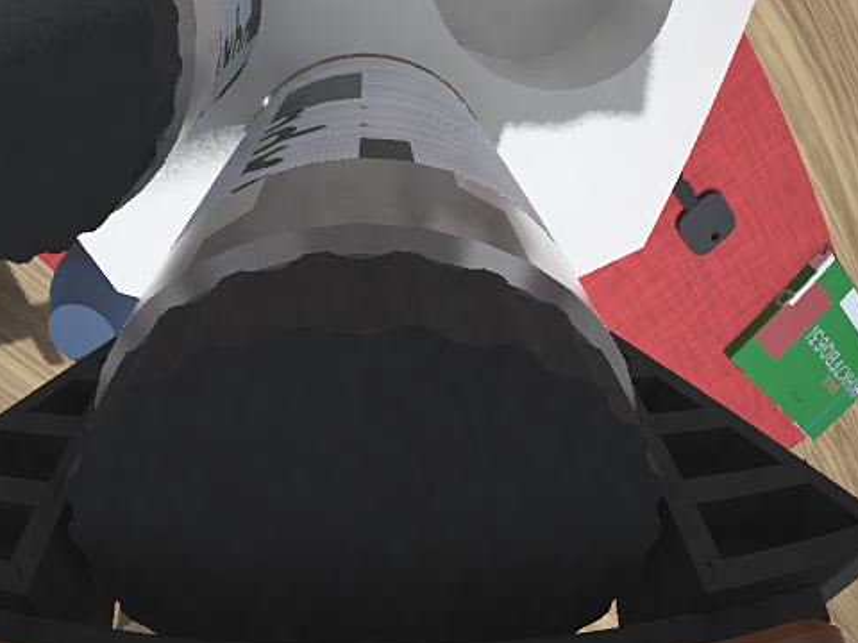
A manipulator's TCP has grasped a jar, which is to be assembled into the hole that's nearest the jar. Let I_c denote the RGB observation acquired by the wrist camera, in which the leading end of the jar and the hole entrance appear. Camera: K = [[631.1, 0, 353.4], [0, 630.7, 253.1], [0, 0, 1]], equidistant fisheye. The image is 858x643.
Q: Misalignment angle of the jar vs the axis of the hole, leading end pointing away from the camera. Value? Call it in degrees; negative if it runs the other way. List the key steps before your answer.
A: If it were straight, the jar would be seen about 22° from end-on
It's seen about 19° from end-on
Its back end leans 22 - 19 = 3° nearer to the camera, so its leading end points further from the camera
Answer: 3
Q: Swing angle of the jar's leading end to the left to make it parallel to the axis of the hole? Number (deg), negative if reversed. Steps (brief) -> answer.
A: Leading end at (365, 178)
50 mm back along its center line: (365, 264)
If it were straight, that would be at (370, 273)
The difference has a component of 4.7 px to the left
At about 5.22 px/mm, that's 4.7 / 5.22 = 0.9 mm
Its back end leans asin(0.9 / 50) = 1° that way, so its leading end points to the right
Answer: 1
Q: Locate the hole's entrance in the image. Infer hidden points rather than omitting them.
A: (364, 177)
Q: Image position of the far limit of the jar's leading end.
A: (370, 279)
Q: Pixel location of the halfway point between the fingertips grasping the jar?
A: (365, 347)
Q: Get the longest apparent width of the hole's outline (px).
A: 249 px
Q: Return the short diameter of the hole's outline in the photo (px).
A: 230 px
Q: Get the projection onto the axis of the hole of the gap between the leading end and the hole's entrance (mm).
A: 1.6 mm
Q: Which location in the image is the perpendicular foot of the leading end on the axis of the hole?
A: (364, 179)
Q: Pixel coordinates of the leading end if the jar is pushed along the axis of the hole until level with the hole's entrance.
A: (365, 175)
